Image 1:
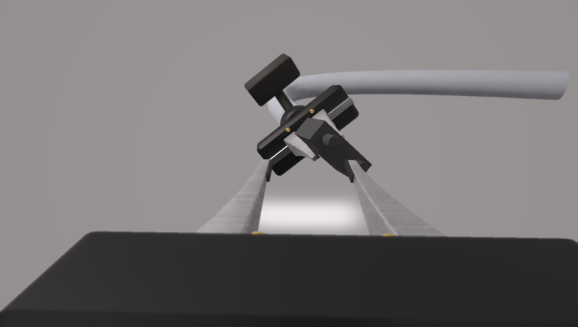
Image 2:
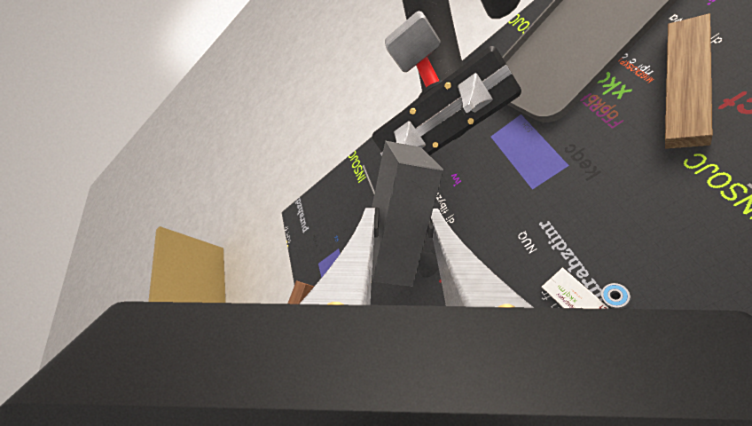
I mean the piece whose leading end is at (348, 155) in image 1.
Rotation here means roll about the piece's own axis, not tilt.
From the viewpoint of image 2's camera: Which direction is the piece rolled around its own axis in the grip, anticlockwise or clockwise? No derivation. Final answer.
clockwise
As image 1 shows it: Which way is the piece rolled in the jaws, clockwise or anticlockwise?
anticlockwise
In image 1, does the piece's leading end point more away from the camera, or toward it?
toward
